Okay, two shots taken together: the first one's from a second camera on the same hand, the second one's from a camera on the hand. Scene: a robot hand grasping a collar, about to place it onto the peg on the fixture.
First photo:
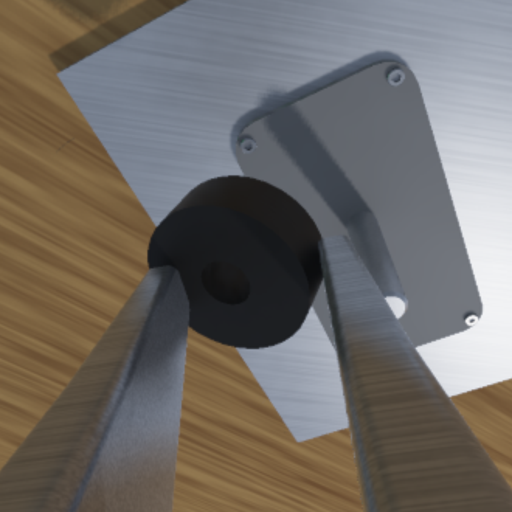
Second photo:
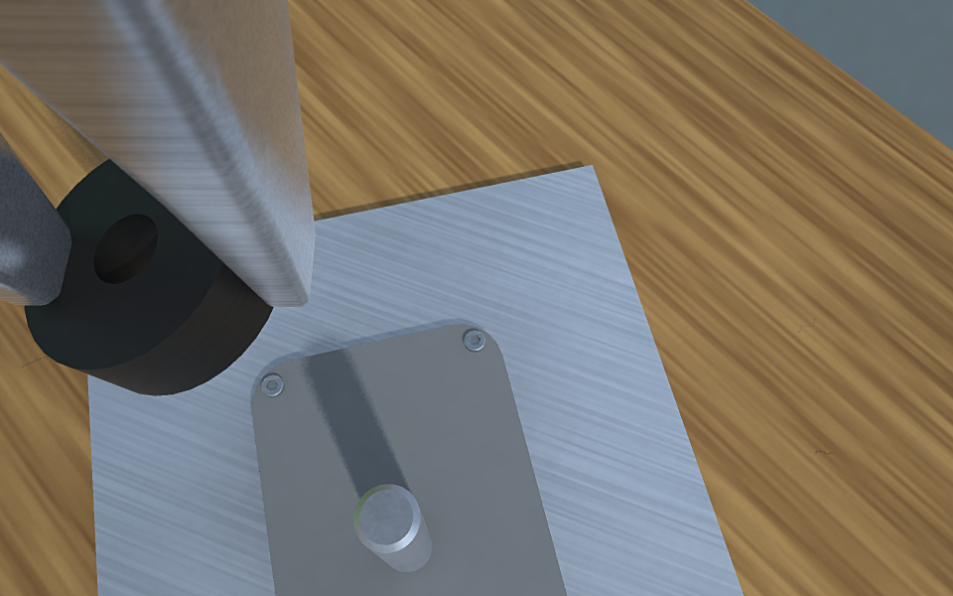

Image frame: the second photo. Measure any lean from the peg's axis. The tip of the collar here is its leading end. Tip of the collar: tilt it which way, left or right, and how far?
20.0° to the left
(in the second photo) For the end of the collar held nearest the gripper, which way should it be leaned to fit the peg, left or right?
right
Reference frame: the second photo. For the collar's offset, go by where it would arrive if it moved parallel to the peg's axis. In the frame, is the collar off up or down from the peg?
up
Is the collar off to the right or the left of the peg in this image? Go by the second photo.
The left
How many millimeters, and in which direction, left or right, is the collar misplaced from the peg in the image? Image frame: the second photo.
30.6 mm, left
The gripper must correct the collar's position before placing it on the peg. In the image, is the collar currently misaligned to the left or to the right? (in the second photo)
To the left
